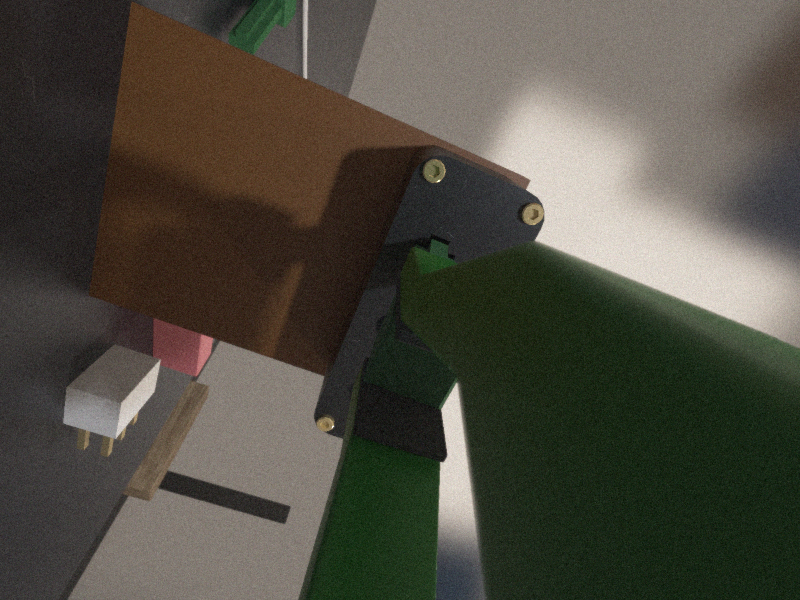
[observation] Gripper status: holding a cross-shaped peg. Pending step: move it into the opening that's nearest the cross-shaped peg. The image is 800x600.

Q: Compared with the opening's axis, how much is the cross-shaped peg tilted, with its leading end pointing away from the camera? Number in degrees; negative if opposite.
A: -3
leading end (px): [431, 259]
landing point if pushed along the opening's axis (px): [431, 257]
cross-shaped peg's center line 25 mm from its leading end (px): [427, 295]
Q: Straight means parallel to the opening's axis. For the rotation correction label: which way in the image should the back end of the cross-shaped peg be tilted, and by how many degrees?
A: Right, 8°
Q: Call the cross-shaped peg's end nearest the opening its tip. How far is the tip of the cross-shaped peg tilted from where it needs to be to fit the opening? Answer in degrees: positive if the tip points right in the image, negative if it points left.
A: +8°
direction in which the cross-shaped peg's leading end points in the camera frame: [0.12, -0.48, 0.87]
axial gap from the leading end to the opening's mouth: 2 mm
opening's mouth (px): [431, 257]
